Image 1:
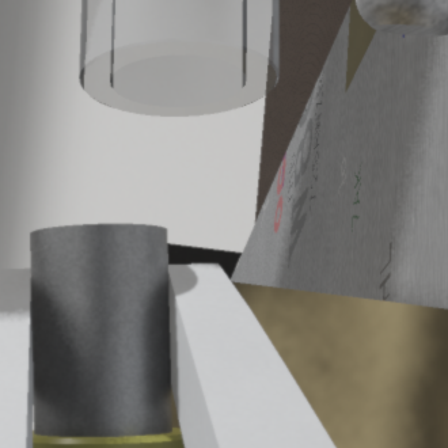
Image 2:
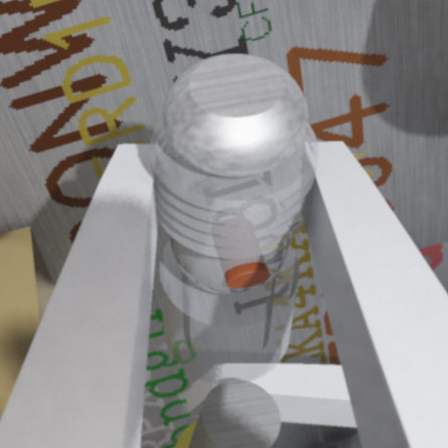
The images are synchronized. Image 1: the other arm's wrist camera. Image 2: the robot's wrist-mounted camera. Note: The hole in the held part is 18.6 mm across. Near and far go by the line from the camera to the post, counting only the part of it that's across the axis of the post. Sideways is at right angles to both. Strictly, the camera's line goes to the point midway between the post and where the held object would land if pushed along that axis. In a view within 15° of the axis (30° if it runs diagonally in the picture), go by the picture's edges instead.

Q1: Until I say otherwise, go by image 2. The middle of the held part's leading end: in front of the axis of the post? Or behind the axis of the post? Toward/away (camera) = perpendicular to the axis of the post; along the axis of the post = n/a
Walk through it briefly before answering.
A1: Image 2: leading end at (226, 328), post at (241, 416)
Image 1: leading end at (177, 82), post at (98, 231)
Let g be the gap along the axis, d the offset away from image 2's camera, and s the offset to the right in image 2
s ≈ -9.9 mm
In image 2 it looks 15.5 mm out along the axis: 0.45 g + 0.89 d + 0.05 s = 15.5
In image 1 it looks 20.2 mm out along the axis: 0.99 g + 0.06 d + 0.1 s = 20.2
Solving: g = 21.0 mm, d = 7.4 mm
=> Behind

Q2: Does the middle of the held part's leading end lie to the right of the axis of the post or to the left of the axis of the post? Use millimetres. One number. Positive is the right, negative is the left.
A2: -9.9

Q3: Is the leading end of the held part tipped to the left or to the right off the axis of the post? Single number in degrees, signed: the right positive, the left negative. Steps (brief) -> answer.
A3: Leading end at (226, 328)
50 mm back along its center line: (232, 172)
If it were straight, that would be at (276, 179)
The difference has a component of 43.2 px to the left
At about 5.9 px/mm, that's 43.2 / 5.9 = 7.3 mm
Its rear end leans asin(7.3 / 50) = 8° that way, so its leading end points to the right
=> 8

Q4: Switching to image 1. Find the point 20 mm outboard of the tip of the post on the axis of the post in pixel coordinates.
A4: (94, 83)

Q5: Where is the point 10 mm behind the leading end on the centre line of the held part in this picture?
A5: (178, 14)

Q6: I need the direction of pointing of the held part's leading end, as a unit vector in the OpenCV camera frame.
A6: [-0.04, 0.99, -0.17]

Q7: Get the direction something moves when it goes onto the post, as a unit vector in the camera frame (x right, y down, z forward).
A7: [0.02, 1.00, -0.03]

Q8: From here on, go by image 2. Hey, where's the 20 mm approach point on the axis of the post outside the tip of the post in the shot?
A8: (258, 376)

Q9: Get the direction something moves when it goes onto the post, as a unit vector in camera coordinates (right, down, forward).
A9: [-0.12, 0.62, 0.77]

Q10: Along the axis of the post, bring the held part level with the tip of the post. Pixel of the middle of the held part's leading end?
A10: (211, 373)

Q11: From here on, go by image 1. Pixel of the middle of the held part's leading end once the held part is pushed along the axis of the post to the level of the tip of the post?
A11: (181, 233)

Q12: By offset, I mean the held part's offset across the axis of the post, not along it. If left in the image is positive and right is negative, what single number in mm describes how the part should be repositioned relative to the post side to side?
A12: +11.2 mm

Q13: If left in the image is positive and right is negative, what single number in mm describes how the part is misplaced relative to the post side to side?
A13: -11.2 mm

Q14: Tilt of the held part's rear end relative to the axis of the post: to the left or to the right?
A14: Right

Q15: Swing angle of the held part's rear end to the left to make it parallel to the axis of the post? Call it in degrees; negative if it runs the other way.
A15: 3

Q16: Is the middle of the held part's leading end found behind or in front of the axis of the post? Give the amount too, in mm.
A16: Behind, 5.1 mm

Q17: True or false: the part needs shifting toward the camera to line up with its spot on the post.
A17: True
